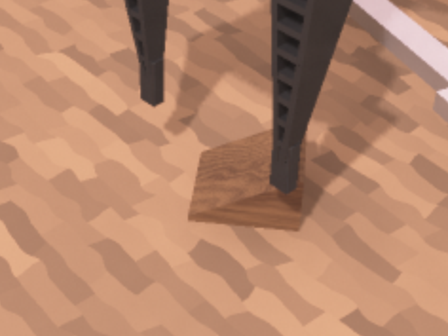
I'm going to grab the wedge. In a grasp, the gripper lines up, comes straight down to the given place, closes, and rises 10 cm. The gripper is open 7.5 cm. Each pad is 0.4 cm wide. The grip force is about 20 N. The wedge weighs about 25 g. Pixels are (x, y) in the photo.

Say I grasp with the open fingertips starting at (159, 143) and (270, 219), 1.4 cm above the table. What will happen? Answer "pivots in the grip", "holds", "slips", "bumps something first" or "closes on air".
slips
